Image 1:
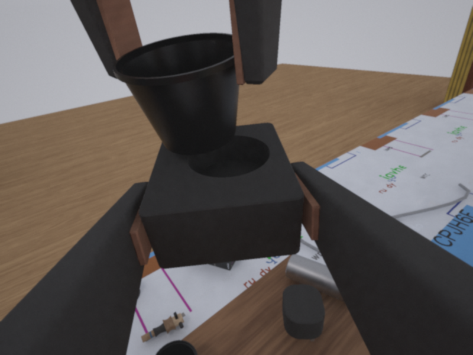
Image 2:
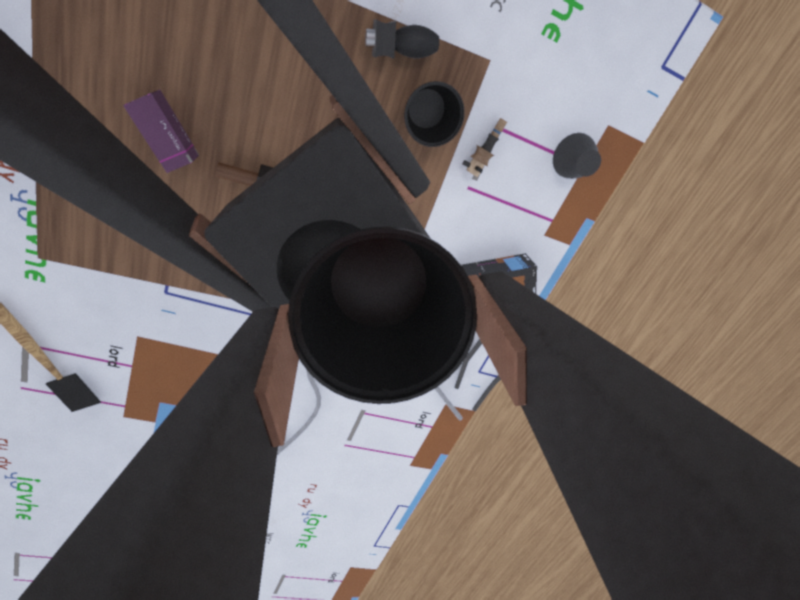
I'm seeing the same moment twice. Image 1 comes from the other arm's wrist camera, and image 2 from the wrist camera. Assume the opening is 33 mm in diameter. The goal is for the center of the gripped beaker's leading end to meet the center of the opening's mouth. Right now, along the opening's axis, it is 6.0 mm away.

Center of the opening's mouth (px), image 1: (228, 154)
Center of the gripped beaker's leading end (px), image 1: (199, 133)
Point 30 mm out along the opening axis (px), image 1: (219, 75)
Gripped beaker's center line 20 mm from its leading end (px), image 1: (188, 86)
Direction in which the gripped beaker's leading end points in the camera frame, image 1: [0.12, 0.74, 0.66]
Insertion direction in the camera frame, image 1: [0.09, 0.81, 0.58]
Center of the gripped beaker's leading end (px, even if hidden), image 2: (378, 282)
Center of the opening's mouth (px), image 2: (331, 272)
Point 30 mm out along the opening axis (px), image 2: (328, 318)
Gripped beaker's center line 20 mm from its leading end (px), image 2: (382, 305)
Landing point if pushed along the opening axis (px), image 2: (377, 274)
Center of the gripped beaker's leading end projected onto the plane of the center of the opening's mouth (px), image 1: (201, 146)

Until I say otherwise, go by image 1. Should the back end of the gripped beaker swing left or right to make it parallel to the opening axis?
Right

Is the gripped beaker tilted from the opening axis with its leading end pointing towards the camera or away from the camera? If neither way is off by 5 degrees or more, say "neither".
Away

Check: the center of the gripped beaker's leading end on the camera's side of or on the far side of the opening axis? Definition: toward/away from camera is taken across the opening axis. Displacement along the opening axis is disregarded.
Far side

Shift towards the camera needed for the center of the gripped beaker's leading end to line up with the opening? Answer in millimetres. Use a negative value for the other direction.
9.9

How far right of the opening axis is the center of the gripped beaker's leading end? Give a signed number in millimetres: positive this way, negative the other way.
-10.3
